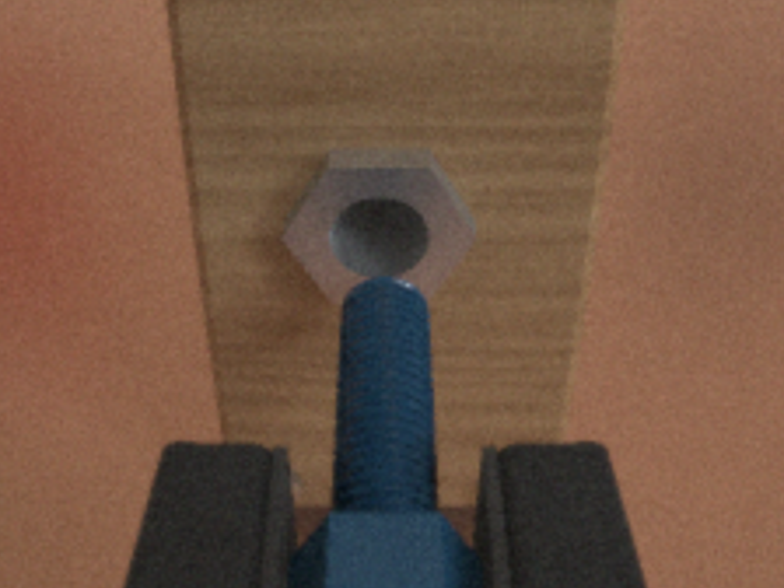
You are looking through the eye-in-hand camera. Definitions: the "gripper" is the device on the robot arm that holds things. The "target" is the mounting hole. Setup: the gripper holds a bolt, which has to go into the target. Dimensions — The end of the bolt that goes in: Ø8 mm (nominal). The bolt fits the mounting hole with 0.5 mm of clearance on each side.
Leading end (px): (384, 309)
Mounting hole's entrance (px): (379, 239)
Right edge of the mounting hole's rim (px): (429, 239)
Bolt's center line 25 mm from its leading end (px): (384, 535)
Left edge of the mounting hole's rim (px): (329, 238)
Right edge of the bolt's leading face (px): (428, 309)
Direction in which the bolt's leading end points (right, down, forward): [0.00, -0.56, 0.83]
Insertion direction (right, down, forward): [0.00, -0.56, 0.83]
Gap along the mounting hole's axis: 0.0044 m
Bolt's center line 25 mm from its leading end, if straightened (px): (384, 535)
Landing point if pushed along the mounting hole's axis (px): (384, 277)

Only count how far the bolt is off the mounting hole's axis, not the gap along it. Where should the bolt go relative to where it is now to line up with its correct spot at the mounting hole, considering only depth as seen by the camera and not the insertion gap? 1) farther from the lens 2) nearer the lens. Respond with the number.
2

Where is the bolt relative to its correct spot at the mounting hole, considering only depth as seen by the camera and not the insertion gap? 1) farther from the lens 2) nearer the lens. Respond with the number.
1

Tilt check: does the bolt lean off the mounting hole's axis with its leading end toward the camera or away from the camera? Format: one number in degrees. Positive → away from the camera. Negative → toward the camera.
0

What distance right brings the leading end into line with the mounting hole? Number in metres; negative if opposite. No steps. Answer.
-0.0005
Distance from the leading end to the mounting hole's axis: 0.0045 m
